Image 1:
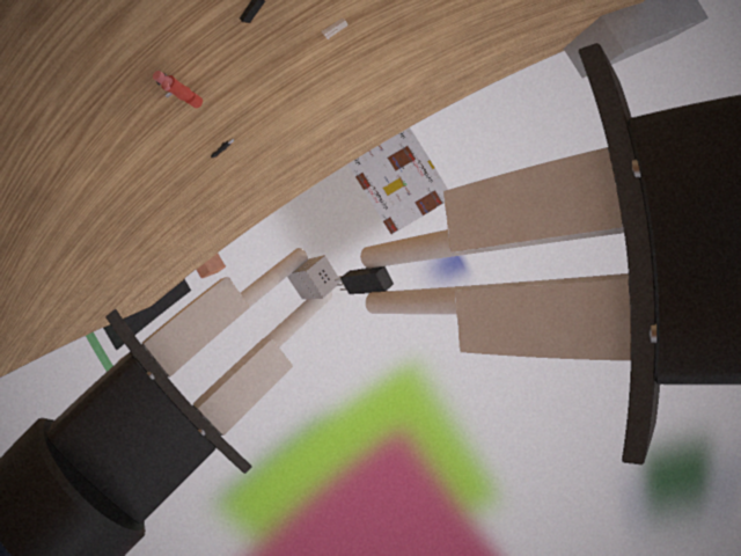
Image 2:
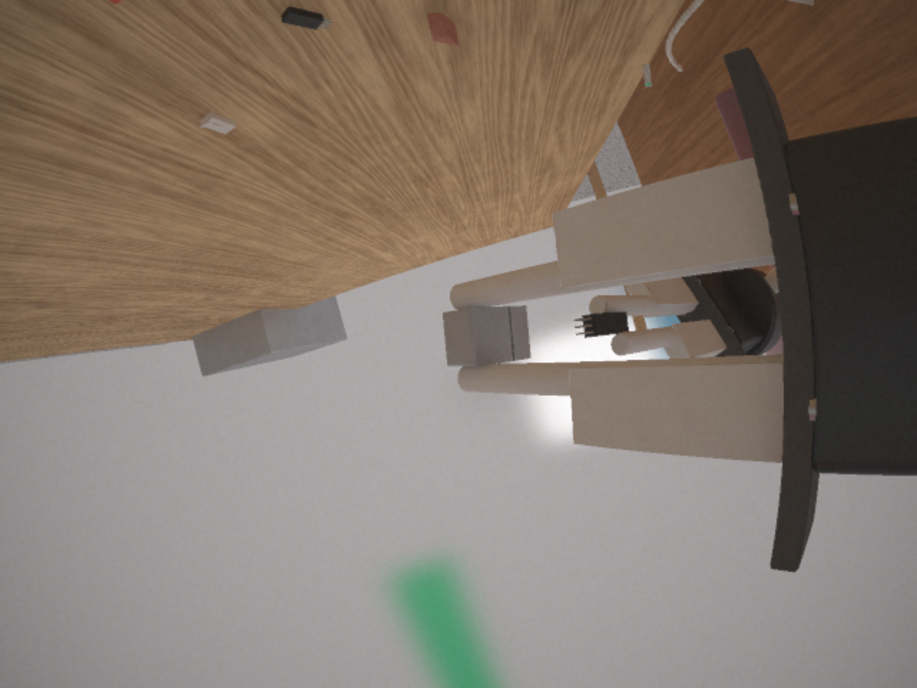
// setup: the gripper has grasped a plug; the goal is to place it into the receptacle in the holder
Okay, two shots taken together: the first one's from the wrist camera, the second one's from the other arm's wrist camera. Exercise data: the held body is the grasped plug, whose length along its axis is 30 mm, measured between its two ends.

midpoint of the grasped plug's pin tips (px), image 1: [339, 283]
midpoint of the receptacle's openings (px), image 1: [324, 276]
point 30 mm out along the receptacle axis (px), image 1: [360, 271]
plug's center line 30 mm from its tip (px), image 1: [384, 278]
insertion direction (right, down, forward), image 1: [-0.63, 0.07, 0.77]
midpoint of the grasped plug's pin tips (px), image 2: [578, 326]
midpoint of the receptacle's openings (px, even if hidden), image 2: [514, 333]
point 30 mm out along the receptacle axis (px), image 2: [569, 328]
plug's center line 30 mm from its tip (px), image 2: [621, 322]
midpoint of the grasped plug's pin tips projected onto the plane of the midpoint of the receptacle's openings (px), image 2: [532, 331]
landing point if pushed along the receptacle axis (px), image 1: [312, 286]
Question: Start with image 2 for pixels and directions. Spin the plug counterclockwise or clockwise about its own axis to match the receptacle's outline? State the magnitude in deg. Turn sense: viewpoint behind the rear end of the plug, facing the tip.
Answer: counterclockwise, 3°
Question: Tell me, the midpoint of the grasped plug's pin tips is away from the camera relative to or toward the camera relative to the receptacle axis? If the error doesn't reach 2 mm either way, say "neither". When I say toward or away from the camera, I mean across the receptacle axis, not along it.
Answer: toward
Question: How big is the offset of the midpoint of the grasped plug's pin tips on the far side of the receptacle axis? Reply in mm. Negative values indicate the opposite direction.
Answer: -8.8
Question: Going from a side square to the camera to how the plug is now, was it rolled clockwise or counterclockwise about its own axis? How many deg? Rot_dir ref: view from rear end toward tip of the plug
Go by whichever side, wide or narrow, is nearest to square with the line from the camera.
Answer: Unclear from this view: somewhere between 14° clockwise and 14° counterclockwise. I'd look again from closer, or from another side.
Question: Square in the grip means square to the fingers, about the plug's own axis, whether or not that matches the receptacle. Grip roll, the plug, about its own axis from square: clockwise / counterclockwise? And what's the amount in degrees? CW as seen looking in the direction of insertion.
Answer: counterclockwise, 28°
